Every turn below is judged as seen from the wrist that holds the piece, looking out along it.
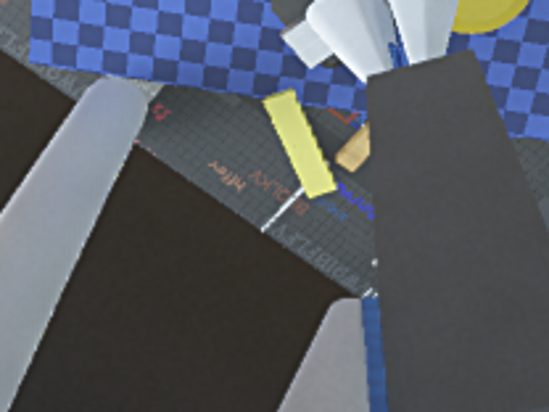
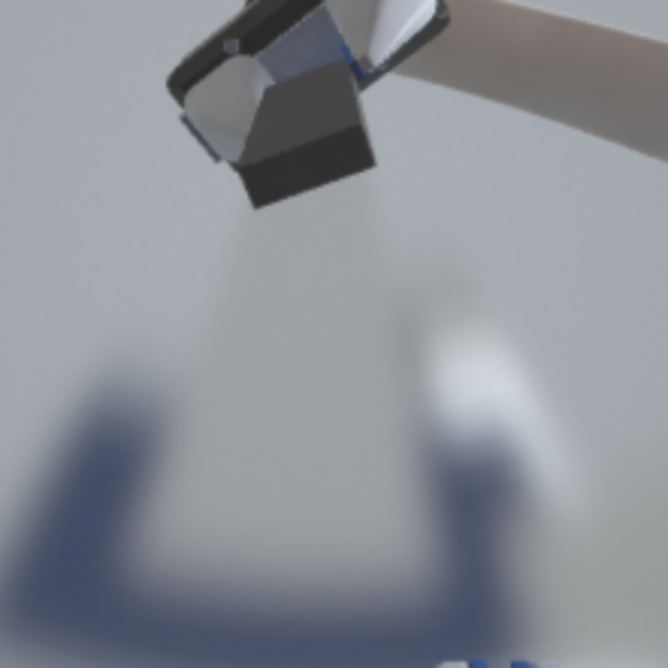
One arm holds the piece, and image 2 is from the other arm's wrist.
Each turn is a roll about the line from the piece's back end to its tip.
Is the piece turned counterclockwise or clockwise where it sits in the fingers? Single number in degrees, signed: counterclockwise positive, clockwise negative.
17
